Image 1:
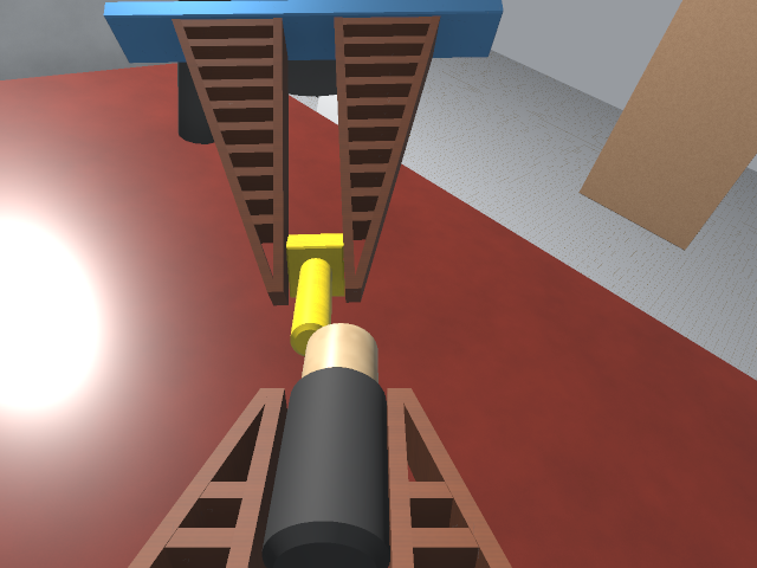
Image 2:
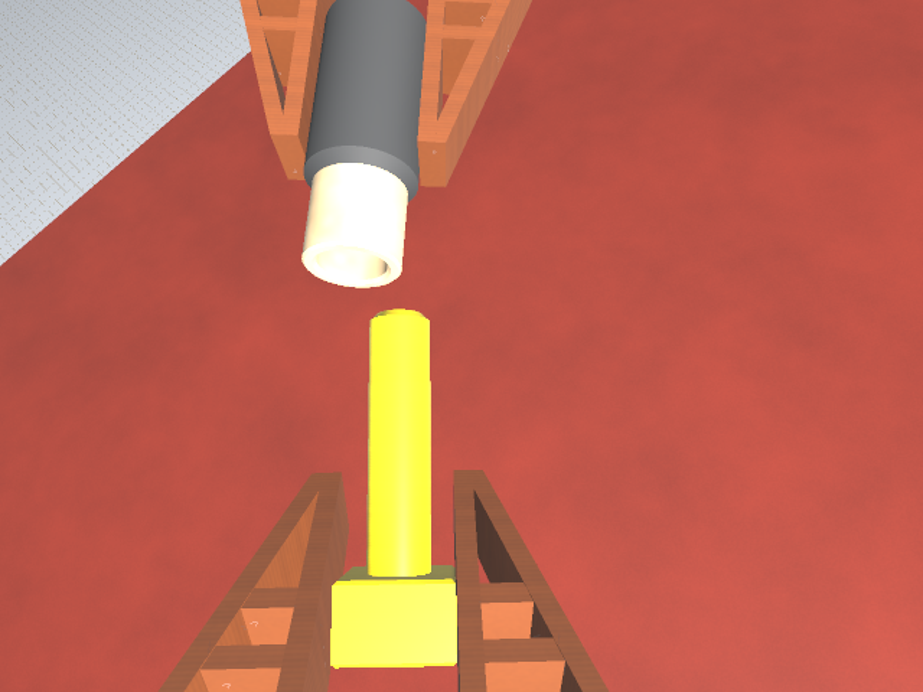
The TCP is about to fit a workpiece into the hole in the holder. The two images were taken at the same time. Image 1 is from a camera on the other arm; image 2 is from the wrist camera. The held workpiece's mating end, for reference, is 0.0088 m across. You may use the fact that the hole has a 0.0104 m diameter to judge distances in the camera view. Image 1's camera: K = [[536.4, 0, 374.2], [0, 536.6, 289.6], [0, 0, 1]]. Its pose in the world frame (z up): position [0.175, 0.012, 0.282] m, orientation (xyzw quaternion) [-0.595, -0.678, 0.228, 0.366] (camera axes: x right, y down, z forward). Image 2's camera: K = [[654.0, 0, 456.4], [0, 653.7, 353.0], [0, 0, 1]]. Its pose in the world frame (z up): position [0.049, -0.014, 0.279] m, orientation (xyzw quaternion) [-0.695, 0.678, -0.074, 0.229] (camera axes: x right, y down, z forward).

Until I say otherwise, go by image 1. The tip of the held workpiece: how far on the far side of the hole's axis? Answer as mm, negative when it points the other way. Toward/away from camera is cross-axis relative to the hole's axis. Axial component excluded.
+4.0
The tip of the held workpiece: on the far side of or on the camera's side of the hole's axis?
Far side
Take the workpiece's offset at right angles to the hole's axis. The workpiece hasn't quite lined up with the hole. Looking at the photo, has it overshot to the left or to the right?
It has overshot to the left.
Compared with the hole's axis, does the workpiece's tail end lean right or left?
Left
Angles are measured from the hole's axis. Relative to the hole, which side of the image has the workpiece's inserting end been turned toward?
Right
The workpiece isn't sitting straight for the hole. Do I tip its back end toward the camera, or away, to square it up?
Toward
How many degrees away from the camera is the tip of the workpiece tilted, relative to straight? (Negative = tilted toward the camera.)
-8°
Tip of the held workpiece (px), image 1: [310, 343]
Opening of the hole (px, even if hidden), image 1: [342, 350]
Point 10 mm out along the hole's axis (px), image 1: [344, 320]
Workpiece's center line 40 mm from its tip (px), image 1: [316, 267]
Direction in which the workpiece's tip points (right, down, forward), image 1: [0.06, 0.45, -0.89]
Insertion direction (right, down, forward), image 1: [0.00, 0.56, -0.83]
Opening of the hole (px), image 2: [351, 267]
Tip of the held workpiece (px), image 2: [399, 315]
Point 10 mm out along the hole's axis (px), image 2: [344, 331]
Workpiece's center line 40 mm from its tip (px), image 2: [398, 600]
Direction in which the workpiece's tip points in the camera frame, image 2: [-0.01, -0.98, 0.19]
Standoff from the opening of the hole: 5.9 mm
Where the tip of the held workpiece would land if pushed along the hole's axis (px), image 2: [402, 279]
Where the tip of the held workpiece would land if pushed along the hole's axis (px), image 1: [307, 361]
